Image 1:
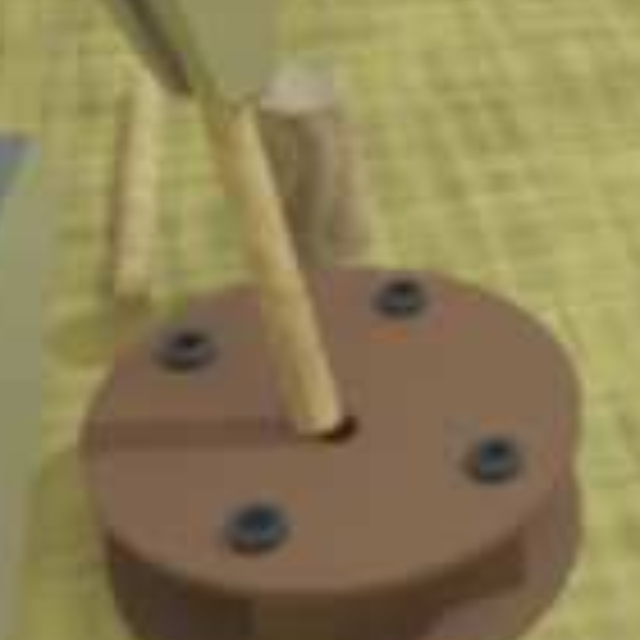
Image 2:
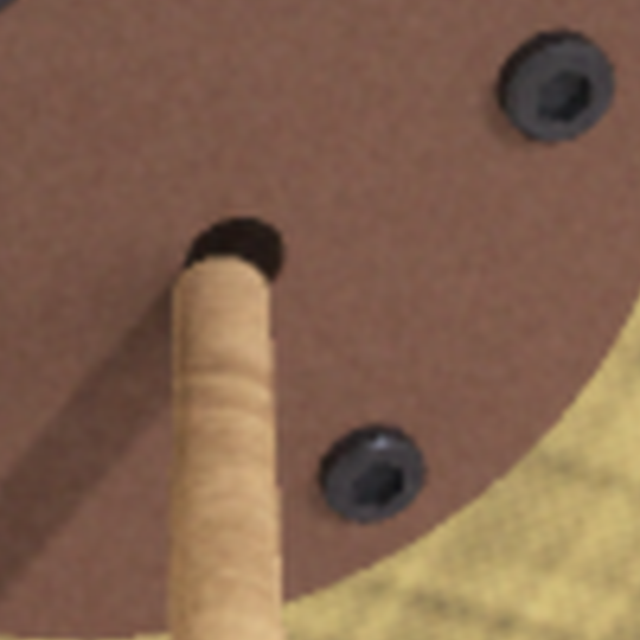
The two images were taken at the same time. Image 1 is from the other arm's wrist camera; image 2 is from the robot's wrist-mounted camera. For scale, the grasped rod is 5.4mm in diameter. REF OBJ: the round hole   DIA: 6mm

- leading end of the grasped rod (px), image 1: (319, 425)
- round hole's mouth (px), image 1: (335, 427)
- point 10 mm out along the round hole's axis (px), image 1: (327, 363)
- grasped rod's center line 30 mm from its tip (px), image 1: (250, 197)
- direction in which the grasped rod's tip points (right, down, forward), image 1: [0.15, 0.89, 0.44]
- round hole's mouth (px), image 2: (234, 261)
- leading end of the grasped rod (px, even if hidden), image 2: (220, 291)
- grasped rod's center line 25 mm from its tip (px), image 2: (225, 577)
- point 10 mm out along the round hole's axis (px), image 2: (284, 357)
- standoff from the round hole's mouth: 0.7 mm
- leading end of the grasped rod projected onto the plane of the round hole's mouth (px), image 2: (217, 285)
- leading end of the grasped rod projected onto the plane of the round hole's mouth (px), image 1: (320, 429)
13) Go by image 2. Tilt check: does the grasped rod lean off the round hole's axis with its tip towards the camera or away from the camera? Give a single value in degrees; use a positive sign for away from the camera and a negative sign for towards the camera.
+5
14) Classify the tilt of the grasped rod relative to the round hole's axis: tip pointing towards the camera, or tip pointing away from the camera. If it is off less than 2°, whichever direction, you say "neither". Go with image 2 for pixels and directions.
away
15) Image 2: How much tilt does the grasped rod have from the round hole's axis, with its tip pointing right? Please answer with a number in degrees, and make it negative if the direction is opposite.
+14
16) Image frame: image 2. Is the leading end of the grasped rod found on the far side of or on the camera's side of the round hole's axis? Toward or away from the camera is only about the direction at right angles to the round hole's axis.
far side
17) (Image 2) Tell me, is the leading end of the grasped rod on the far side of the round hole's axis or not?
yes
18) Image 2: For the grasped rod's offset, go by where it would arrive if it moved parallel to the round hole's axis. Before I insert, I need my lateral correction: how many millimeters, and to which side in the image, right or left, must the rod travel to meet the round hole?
1.5 mm, right
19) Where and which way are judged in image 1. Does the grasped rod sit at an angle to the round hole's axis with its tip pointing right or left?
right
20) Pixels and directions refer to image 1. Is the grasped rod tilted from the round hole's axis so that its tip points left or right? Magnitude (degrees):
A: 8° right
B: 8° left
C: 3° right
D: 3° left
A
